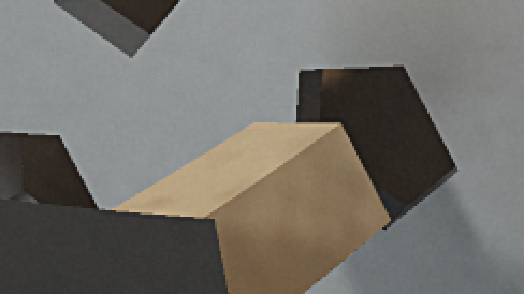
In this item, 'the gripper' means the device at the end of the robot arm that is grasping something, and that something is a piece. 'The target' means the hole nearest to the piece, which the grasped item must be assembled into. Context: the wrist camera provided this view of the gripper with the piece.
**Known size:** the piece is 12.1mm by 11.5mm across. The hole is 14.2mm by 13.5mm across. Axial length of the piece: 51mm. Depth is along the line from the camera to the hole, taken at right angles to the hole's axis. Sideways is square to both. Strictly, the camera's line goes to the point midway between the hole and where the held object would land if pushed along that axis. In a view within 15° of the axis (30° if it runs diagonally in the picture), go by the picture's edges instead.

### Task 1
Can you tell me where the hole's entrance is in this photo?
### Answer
(366, 142)

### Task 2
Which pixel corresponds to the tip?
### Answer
(316, 187)

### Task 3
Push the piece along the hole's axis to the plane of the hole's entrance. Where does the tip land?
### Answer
(367, 140)

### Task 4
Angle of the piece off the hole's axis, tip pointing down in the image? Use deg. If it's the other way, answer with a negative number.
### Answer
4

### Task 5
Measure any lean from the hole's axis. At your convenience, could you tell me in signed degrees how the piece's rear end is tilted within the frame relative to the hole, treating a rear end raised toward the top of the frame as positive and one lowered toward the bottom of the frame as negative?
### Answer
+4°

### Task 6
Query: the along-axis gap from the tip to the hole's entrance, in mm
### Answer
7.4 mm

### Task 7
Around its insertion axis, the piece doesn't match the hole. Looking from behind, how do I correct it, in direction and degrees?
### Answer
Clockwise by 2°

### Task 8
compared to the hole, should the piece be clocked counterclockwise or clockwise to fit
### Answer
clockwise

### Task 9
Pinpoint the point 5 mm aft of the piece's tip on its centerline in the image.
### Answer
(272, 220)
